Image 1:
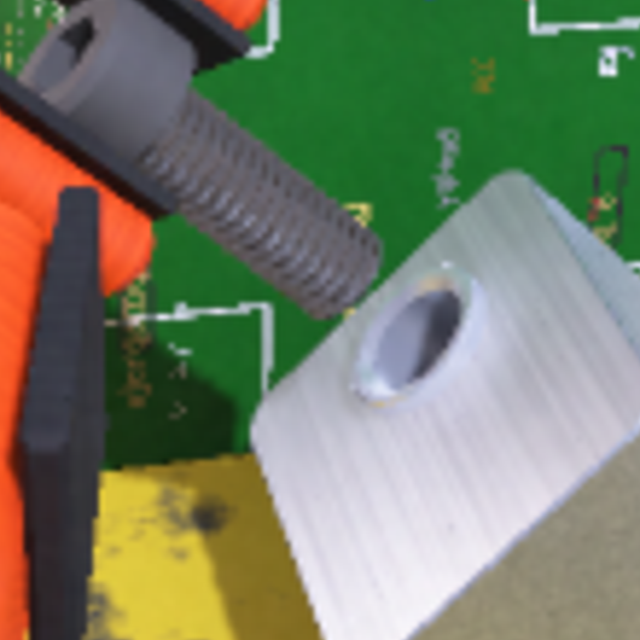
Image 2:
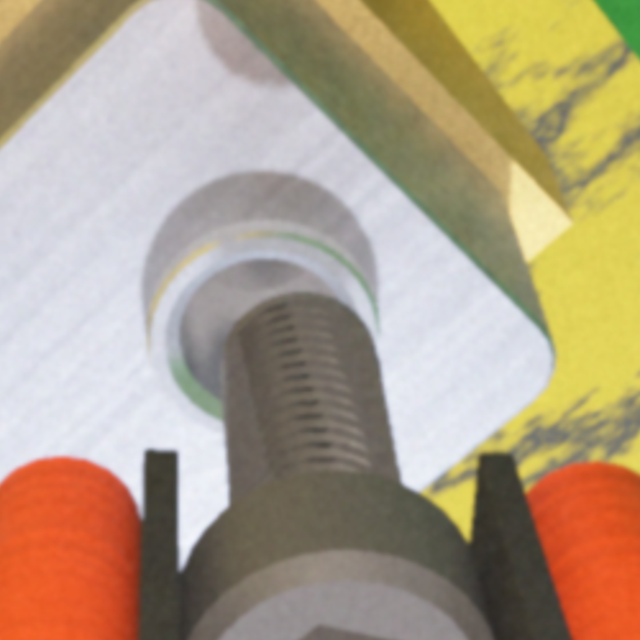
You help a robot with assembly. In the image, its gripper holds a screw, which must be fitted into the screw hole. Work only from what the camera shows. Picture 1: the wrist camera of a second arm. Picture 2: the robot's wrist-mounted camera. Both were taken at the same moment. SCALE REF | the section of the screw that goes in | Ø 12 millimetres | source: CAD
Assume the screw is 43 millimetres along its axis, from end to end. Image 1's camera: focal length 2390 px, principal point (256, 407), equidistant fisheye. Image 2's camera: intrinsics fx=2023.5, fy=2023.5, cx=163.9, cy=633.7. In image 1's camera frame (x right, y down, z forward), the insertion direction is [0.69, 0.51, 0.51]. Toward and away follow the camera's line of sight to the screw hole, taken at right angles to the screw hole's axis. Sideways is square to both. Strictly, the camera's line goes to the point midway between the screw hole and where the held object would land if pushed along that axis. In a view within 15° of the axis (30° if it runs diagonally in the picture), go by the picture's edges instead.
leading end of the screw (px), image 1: (346, 277)
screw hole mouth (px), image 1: (410, 333)
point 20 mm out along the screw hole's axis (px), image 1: (288, 235)
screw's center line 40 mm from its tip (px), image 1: (83, 71)
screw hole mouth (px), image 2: (263, 342)
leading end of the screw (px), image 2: (299, 361)
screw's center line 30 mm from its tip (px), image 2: (325, 577)
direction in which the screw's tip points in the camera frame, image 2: [0.00, -0.56, 0.83]
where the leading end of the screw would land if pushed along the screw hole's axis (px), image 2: (293, 307)
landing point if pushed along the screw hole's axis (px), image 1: (399, 319)
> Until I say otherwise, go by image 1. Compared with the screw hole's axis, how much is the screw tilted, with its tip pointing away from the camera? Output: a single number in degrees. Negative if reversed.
-1
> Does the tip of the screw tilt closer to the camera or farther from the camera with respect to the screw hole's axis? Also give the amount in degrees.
closer, 1°
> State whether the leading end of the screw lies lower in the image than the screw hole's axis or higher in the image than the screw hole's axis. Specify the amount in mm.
higher, 0.4 mm
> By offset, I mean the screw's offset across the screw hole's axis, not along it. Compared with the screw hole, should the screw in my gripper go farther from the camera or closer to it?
It should go closer to the camera.
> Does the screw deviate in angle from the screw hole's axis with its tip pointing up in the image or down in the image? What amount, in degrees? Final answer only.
up, 1°
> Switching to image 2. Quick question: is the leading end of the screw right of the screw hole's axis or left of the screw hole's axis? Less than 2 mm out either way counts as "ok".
right
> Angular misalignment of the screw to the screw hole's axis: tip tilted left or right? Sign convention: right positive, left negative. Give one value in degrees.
0
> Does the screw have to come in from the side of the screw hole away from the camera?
No
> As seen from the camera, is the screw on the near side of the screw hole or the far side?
near
